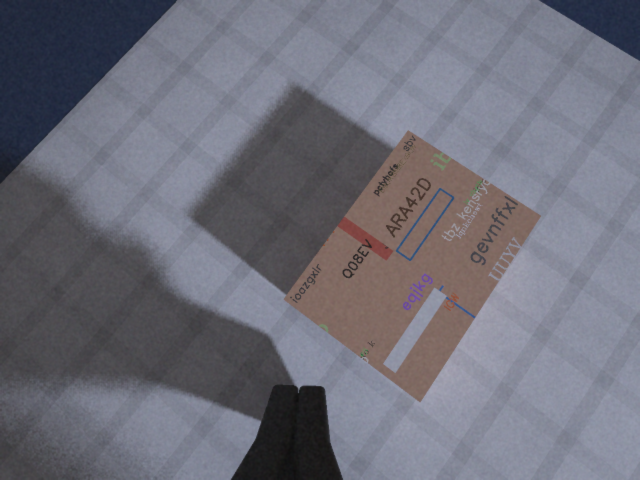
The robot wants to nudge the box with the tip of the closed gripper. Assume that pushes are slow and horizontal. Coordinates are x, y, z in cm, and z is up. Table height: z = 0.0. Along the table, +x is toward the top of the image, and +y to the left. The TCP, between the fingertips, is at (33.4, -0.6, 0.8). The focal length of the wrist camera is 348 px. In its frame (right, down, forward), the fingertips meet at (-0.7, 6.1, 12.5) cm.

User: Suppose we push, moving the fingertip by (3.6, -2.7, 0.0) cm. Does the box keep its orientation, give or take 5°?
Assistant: Yes

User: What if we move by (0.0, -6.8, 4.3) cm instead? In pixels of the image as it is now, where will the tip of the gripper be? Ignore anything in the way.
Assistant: (577, 470)

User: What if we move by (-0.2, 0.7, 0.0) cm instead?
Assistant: (279, 417)
